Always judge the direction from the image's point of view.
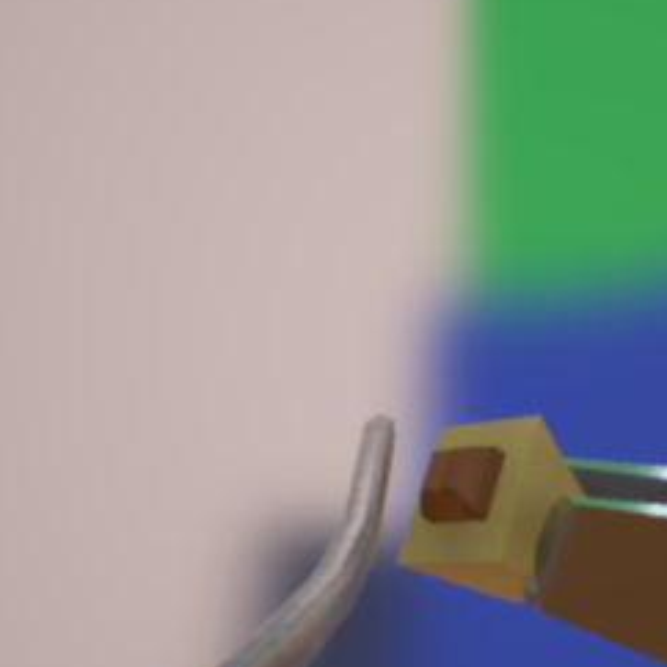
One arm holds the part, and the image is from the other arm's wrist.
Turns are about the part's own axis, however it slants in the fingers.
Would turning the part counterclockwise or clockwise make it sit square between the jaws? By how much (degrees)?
Clockwise, 26.7°
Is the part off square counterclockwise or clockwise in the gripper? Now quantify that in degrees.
Counterclockwise, 26.7°
